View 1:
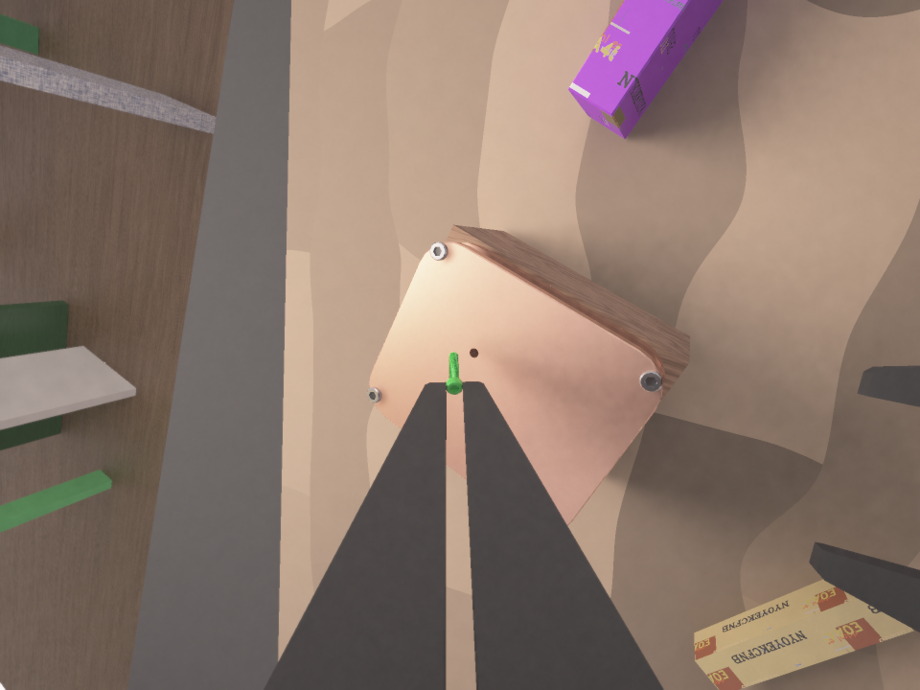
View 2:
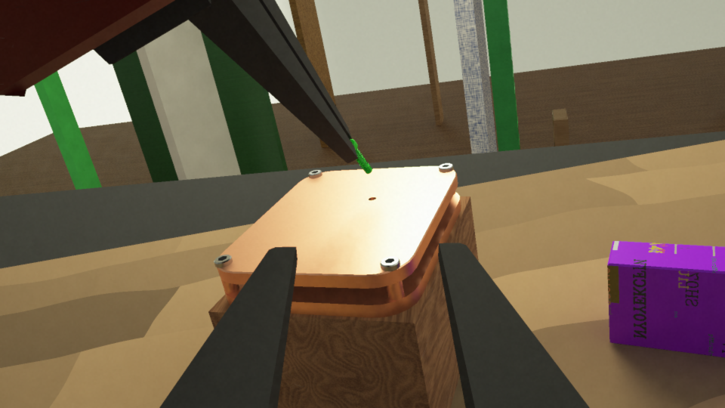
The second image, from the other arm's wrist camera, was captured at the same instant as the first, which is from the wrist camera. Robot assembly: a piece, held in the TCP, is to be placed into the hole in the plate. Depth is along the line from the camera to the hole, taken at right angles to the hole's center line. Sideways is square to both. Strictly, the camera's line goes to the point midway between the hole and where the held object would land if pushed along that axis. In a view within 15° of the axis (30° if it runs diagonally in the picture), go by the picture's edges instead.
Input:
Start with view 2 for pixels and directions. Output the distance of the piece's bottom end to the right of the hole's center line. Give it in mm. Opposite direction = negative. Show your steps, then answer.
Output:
Tip at (369, 171), hole at (372, 198)
Gap along the axis ≈ 10.5 mm
Pushed straight in, it lands at (373, 196)
Its miss has a component of 2.1 px to the right
Scale that way ≈ 2.61 px/mm
Offset = 2.1 / 2.61 = 0.8 mm
Answer: 0.8
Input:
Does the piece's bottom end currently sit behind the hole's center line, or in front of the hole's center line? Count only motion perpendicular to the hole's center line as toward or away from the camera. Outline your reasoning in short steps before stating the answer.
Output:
View 2: tip at (369, 171), hole at (372, 198)
View 1: tip at (453, 355), hole at (474, 353)
Let g be the gap along the axis, d the offset away from view 2's camera, and s the offset to the right in view 2
s ≈ 0.8 mm
In view 2 it looks 10.5 mm out along the axis: 0.92 g + 0.38 d = 10.5
In view 1 it looks 6.0 mm out along the axis: 0.45 g + 0.76 d - 0.47 s = 6.0
Solving: g = 10.5 mm, d = 2.2 mm
Answer: behind
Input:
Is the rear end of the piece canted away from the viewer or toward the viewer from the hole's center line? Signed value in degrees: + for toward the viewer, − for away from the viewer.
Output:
29
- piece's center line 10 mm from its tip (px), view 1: (454, 374)
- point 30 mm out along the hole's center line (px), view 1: (428, 373)
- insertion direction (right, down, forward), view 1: [0.44, -0.17, 0.88]
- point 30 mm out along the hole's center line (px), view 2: (357, 123)
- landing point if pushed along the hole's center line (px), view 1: (468, 349)
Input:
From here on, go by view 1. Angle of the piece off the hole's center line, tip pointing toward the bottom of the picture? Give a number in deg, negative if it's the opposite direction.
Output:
-30
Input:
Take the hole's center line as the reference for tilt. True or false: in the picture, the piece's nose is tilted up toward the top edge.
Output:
True
